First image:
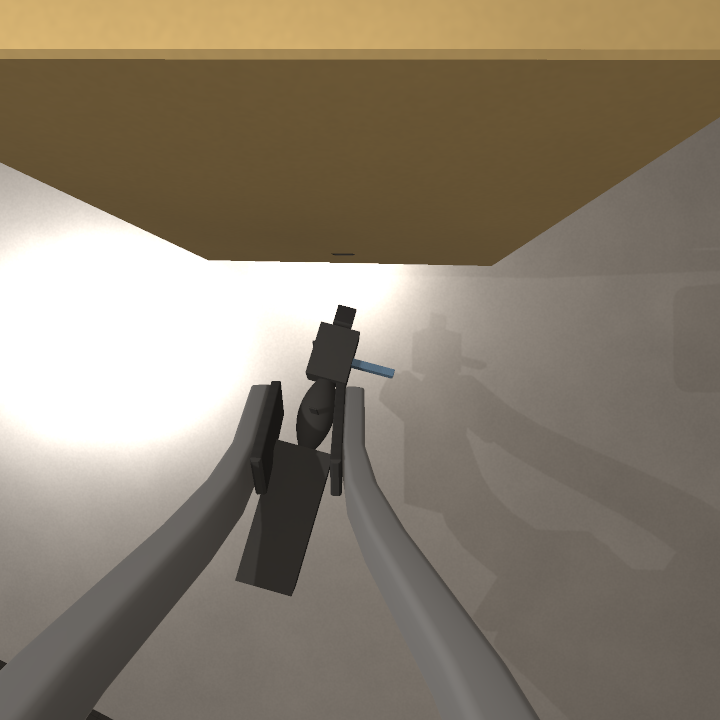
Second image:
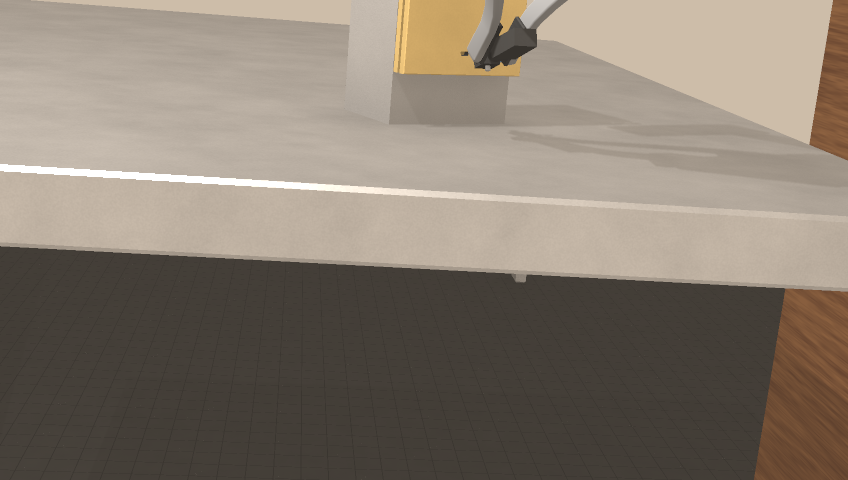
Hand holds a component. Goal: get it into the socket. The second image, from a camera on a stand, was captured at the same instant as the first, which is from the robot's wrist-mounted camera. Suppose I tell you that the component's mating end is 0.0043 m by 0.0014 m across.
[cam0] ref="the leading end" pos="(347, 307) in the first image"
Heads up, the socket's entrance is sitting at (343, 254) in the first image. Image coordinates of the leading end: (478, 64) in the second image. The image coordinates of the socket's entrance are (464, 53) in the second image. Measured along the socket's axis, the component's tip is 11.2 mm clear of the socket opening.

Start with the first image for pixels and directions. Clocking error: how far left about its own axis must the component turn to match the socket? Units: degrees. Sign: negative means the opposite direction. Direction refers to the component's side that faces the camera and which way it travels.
+2
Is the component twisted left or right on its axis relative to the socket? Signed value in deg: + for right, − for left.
+2
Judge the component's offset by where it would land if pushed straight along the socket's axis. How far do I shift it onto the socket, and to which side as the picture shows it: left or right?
1.3 mm to the left
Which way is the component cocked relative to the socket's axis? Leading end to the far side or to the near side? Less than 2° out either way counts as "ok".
far side
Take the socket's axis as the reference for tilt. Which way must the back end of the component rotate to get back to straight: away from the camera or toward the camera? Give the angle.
Away from the camera, 18°
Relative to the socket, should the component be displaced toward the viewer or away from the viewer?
Toward the viewer
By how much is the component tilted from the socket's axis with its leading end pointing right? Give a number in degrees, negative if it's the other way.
+14
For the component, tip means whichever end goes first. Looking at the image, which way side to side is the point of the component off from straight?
Right
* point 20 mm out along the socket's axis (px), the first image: (340, 346)
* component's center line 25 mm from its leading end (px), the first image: (316, 413)
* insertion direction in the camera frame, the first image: [0.03, -1.00, -0.05]
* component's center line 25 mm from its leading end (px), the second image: (497, 53)
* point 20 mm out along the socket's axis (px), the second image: (487, 58)
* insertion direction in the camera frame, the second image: [-0.51, -0.25, 0.82]
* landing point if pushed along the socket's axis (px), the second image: (465, 61)
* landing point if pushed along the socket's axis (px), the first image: (348, 257)
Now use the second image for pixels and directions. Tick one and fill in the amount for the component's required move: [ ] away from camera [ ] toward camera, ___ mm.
Toward camera, 1.6 mm
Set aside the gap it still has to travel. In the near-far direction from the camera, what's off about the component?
It's too far from the camera.
